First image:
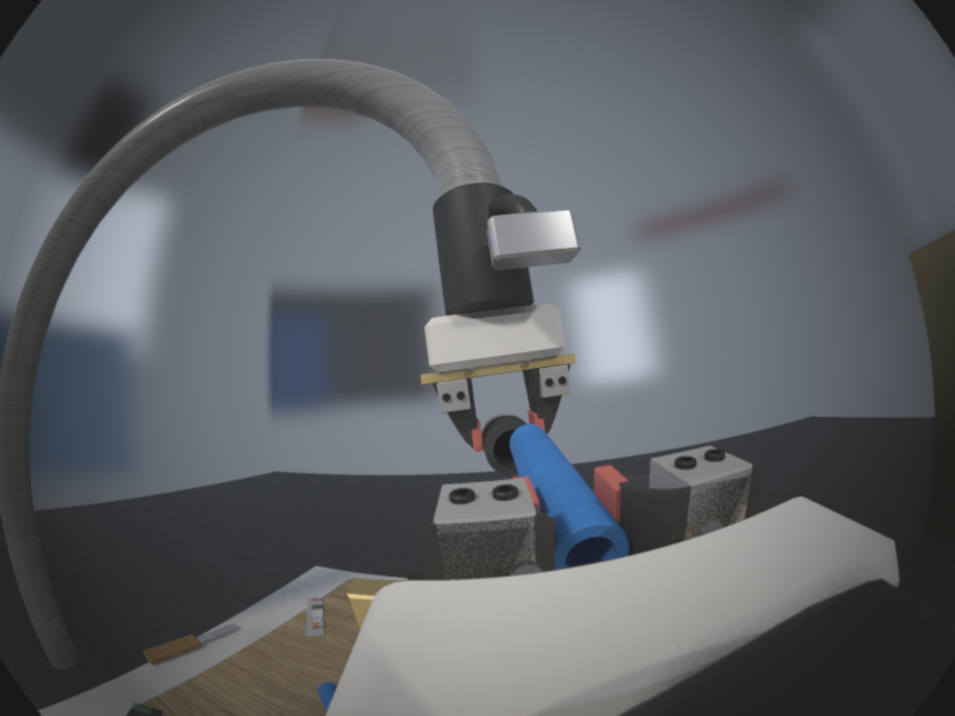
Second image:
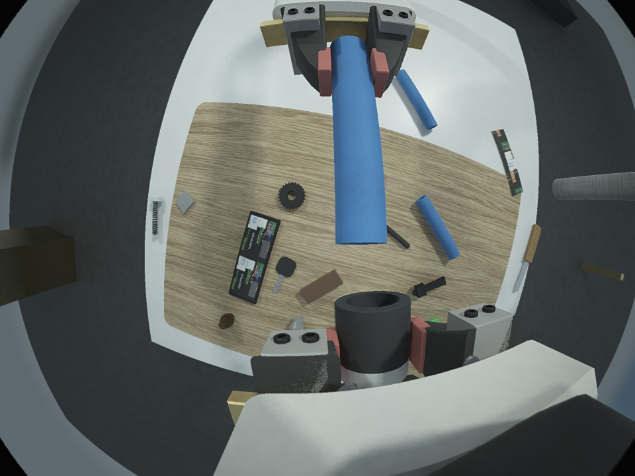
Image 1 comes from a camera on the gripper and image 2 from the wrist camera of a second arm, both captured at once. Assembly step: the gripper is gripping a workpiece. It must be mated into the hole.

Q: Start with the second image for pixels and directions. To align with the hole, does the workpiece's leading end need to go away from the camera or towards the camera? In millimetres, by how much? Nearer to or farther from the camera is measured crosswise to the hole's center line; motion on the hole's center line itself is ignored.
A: away, 9 mm
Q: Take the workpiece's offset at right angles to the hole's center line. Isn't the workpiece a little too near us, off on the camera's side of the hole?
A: Yes
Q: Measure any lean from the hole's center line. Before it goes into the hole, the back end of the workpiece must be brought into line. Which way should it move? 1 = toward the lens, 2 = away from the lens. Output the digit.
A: 1
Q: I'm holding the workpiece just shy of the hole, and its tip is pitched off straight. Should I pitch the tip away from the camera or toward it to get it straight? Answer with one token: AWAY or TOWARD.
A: AWAY
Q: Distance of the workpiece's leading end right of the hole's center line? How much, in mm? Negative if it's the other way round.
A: -3
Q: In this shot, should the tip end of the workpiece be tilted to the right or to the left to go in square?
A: It should be tilted to the right.
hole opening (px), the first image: (513, 449)
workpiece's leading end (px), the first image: (529, 443)
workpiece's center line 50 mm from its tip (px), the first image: (548, 478)
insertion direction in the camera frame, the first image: [-0.05, 0.03, 1.00]
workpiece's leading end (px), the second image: (361, 243)
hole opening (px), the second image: (372, 299)
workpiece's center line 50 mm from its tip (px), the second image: (356, 126)
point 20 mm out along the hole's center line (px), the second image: (370, 253)
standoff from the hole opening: 25 mm
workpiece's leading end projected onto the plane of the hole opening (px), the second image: (364, 305)
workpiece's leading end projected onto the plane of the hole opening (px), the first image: (520, 434)
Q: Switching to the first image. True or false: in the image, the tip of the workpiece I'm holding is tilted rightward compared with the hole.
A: True
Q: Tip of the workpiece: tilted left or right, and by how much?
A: Right by 3°
